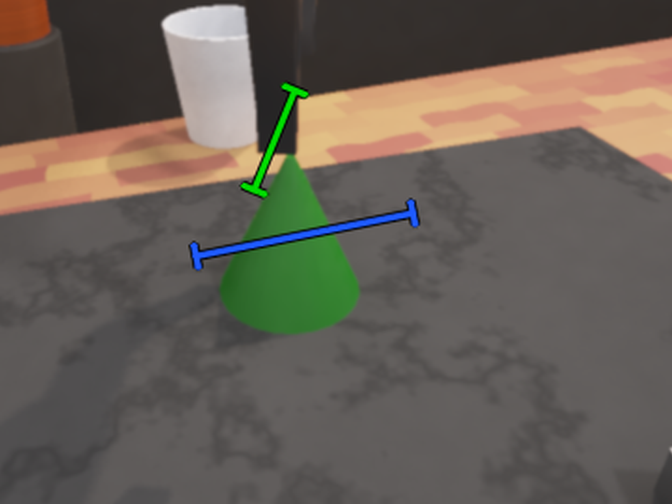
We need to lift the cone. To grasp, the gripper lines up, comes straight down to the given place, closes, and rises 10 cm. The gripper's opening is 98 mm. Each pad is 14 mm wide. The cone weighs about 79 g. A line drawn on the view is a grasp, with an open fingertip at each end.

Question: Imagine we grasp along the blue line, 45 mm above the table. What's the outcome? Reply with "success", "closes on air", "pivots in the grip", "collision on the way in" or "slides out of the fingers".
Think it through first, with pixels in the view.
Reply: Open fingertips: (196, 256) and (413, 213)
Way in: clear.
Between the pads: nothing. They close 3 mm to the side of it.
Answer: closes on air
